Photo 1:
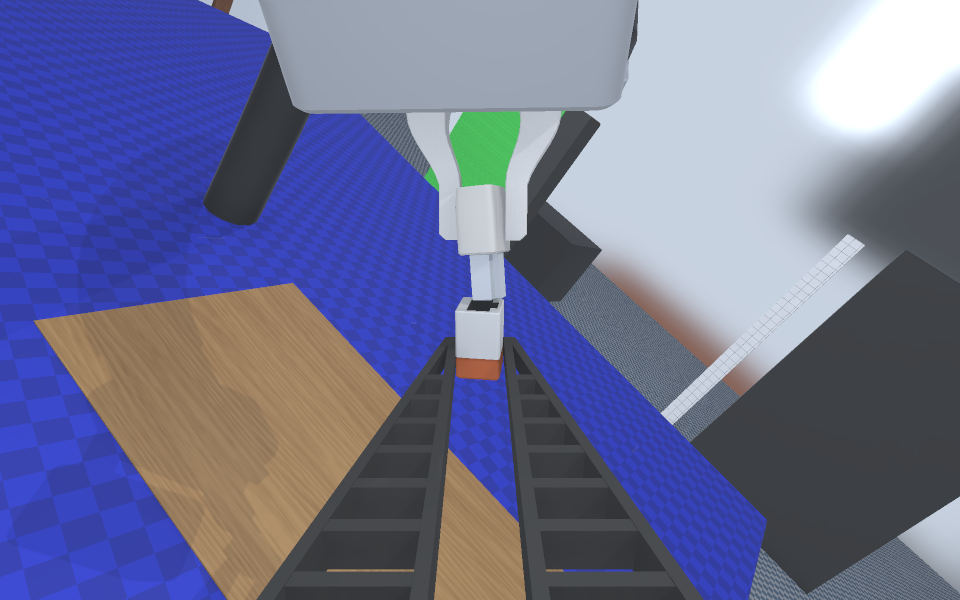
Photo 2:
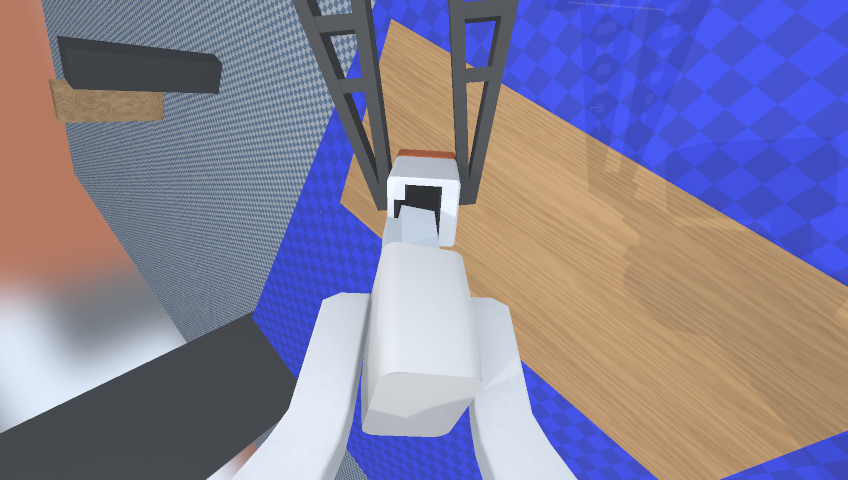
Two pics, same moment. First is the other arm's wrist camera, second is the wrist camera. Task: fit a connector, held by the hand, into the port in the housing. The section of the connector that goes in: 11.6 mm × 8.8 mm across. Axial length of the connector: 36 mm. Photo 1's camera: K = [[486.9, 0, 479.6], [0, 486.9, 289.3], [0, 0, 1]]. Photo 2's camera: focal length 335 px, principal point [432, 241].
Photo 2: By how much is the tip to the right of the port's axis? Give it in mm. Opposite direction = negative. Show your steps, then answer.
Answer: Tip at [411, 230], port at [422, 214]
Gap along the axis ≈ 1.4 mm
Pushed straight in, it lands at [411, 227]
Its miss has a component of 9.0 px left
Scale that way ≈ 4.81 px/mm
Offset = 9.0 / 4.81 = 1.9 mm
Answer: -1.9
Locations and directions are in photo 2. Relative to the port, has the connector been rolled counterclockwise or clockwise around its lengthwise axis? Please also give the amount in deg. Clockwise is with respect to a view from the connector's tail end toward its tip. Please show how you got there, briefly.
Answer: Across its tip, its midline runs from [390, 226] to [431, 233]
Matched to the port, that would run from [389, 230] to [432, 230]
So it's rolled about 12° clockwise
Answer: clockwise, 12 degrees
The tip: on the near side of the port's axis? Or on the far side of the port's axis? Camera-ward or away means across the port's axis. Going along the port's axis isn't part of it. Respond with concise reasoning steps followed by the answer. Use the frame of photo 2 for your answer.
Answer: Photo 2: tip at [411, 230], port at [422, 214]
Photo 1: tip at [488, 298], port at [480, 304]
Let g be the gap along the axis, d the offset away from photo 2's camera, and s the offset to the right in photo 2
s ≈ -1.9 mm
In photo 2 it looks 3.5 mm out along the axis: 0.41 g + 0.91 d + 0.03 s = 3.5
In photo 1 it looks 2.2 mm out along the axis: 0.95 g + 0.32 d + 0.07 s = 2.2
Solving: g = 1.3 mm, d = 3.3 mm
Answer: far side
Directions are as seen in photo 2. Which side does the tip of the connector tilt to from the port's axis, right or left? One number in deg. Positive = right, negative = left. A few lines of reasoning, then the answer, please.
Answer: Tip at [411, 230]
30 mm back along its center line: [416, 362]
If it were straight, that would be at [395, 335]
The difference has a component of 24.6 px right
At about 7.52 px/mm, that's 24.6 / 7.52 = 3.3 mm
Its tail end leans asin(3.3 / 30) = 6° that way, so its tip points left
Answer: -6
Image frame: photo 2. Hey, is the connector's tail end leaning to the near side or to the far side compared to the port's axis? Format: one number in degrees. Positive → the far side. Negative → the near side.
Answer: +10
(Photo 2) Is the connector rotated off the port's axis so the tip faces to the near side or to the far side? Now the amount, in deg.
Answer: near side, 10 degrees
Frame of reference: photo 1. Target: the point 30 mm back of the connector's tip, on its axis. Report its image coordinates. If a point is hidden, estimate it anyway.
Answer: [482, 207]
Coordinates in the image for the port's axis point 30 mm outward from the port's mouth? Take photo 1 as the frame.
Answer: [480, 213]
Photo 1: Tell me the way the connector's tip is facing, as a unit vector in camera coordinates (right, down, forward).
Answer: [0.07, 0.99, 0.11]
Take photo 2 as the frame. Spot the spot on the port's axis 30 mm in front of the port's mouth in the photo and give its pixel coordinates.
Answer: [413, 310]
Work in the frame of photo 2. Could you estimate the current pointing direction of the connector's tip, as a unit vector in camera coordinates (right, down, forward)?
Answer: [-0.07, -0.63, 0.77]
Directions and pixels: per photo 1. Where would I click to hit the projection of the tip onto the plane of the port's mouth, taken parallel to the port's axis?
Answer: [488, 301]
